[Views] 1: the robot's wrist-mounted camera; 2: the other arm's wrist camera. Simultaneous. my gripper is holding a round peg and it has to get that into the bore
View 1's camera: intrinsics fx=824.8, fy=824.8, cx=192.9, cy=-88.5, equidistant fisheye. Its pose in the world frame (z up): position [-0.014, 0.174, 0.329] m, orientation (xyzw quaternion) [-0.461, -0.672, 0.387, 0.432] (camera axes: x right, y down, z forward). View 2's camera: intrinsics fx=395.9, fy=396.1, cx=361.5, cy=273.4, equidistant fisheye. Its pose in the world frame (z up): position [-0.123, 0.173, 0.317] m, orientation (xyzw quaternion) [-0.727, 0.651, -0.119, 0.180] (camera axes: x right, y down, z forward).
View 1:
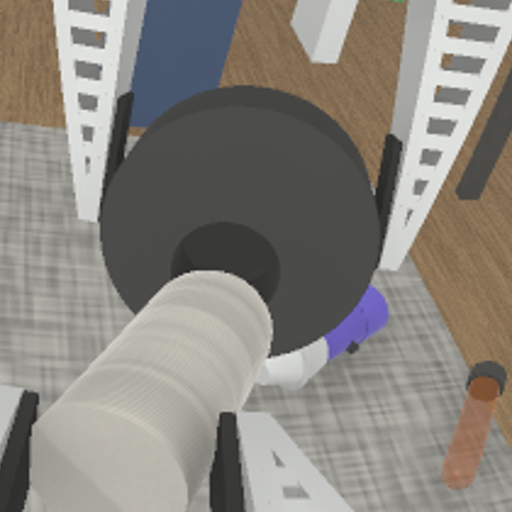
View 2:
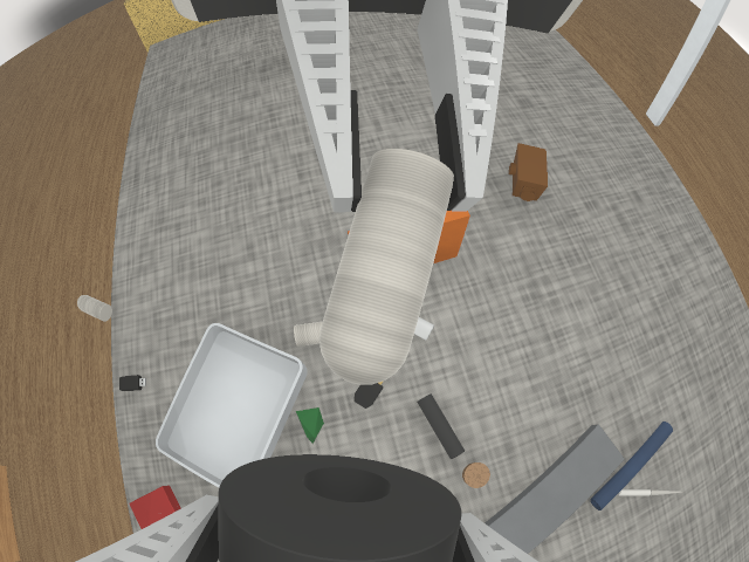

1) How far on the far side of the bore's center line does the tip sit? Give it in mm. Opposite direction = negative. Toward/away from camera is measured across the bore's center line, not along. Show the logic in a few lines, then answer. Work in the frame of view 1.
View 1: tip at (224, 307), bore at (225, 272)
View 2: tip at (352, 381), bore at (347, 483)
Let g be the gap along the axis, d the offset away from view 1's camera, and s the offset to the right in view 1
s ≈ 1.1 mm
In view 1 it looks 5.6 mm out along the axis: 0.43 g + 0.9 d - 0.01 s = 5.6
In view 2 it looks 21.6 mm out along the axis: 0.92 g + 0.4 d - 0.01 s = 21.6
Solving: g = 26.2 mm, d = -6.3 mm
Final answer: -6.3

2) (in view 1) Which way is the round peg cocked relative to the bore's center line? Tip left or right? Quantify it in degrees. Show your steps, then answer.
Tip at (224, 307)
30 mm back along its center line: (161, 398)
If it were straight, that would be at (202, 409)
The difference has a component of 43.1 px left
At about 7.91 px/mm, that's 43.1 / 7.91 = 5.4 mm
Its rear end leans asin(5.4 / 30) = 10° that way, so its tip points right
Final answer: 10° right

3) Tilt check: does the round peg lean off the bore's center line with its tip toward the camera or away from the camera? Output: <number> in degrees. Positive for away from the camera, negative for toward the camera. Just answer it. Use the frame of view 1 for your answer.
0
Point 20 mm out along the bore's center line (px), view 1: (214, 320)
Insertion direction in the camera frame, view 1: [0.13, 0.00, 0.99]
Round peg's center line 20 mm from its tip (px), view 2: (378, 291)
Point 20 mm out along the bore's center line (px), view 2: (355, 404)
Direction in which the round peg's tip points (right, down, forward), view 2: [-0.28, 0.95, -0.12]
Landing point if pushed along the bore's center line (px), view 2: (341, 493)
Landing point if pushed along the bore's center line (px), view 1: (237, 245)

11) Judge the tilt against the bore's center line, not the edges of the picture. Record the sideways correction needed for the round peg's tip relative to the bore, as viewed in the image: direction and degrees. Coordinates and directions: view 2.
Right, 10°

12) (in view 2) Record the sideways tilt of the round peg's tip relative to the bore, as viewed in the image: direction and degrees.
Left, 10°
